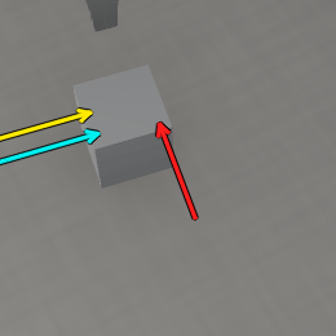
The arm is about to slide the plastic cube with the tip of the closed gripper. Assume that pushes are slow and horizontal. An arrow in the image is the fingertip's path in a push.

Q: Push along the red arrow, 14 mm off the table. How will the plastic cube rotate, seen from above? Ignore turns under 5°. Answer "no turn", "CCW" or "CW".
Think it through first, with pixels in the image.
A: The push goes from (195, 217) to (159, 124).
In the image, it goes mostly up.
The center of mass is at (124, 127). Projected to the push's height, it's at (124, 121).
The push's line passes right of the center of mass.
Pushing up, right of the center of mass, turns it counterclockwise.
Answer: CCW
